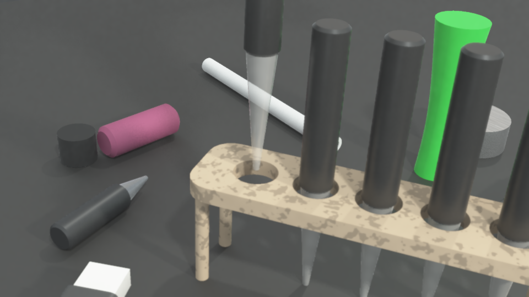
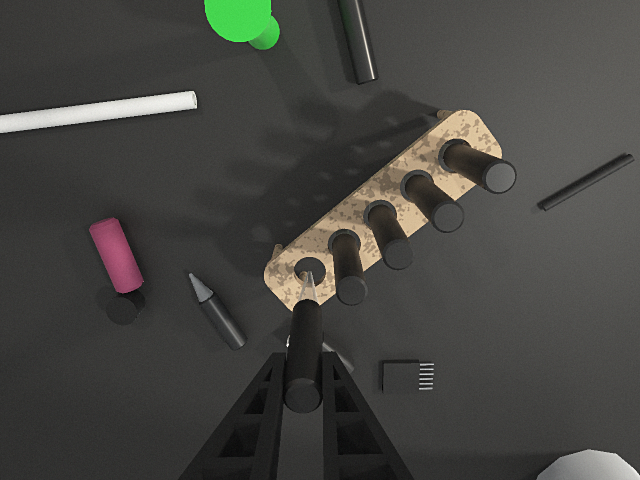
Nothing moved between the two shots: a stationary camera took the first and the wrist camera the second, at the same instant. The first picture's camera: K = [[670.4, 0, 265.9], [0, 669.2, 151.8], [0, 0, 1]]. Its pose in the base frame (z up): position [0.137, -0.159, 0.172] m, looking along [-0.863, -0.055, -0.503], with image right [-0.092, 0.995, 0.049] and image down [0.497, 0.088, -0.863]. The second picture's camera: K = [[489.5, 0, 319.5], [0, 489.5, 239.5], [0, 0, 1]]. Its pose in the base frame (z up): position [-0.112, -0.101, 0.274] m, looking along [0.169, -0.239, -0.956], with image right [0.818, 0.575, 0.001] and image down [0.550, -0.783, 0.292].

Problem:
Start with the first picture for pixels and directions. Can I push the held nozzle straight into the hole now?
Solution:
Yes. It's lined up and straight, so guide it straight in.
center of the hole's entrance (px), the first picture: (255, 171)
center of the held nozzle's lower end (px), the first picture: (256, 168)
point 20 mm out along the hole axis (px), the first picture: (258, 122)
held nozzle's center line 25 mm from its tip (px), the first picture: (259, 106)
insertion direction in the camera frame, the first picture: [-0.05, 0.86, 0.50]
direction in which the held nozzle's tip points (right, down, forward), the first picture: [-0.05, 0.86, 0.50]
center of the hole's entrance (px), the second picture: (309, 272)
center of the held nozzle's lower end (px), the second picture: (309, 272)
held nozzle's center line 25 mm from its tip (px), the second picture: (308, 292)
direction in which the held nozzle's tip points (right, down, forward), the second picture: [0.00, -0.29, 0.96]
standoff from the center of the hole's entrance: 1.2 mm
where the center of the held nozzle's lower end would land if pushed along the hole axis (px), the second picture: (309, 272)
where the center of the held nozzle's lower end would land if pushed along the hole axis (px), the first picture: (256, 171)
